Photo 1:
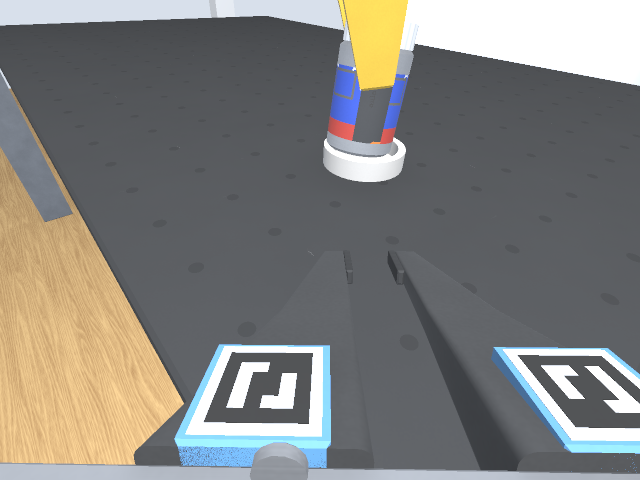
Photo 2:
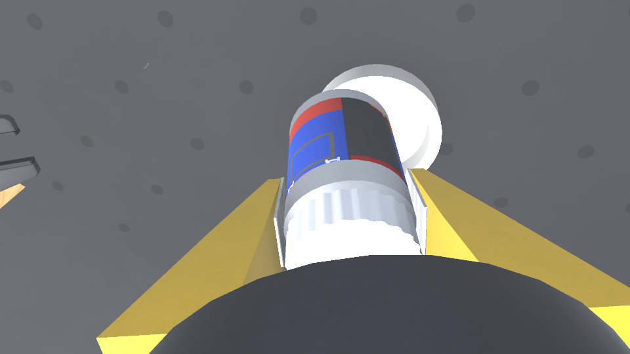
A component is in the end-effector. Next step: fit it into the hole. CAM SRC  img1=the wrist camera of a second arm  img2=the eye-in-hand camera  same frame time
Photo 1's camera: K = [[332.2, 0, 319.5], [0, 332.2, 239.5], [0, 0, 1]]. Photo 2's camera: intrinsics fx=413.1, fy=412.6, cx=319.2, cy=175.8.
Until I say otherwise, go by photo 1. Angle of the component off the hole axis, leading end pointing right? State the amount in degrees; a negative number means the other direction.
-4

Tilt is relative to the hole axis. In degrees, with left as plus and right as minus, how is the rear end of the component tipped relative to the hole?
-4°

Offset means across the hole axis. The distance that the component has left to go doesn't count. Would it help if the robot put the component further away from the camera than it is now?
Yes

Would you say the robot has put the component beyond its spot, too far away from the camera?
No

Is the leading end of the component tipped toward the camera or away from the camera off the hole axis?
Toward

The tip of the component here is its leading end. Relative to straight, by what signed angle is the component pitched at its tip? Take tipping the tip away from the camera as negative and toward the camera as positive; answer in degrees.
+8°
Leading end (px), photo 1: (357, 147)
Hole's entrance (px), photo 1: (364, 145)
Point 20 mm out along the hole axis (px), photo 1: (368, 115)
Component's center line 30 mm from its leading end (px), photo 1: (367, 98)
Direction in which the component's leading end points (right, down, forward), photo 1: [-0.13, 0.85, 0.51]
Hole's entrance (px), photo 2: (374, 138)
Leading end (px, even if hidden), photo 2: (339, 131)
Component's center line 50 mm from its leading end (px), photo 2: (348, 217)
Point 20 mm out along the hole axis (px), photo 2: (373, 164)
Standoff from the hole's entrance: 3.8 mm
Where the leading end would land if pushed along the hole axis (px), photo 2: (340, 126)
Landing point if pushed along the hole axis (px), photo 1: (357, 153)
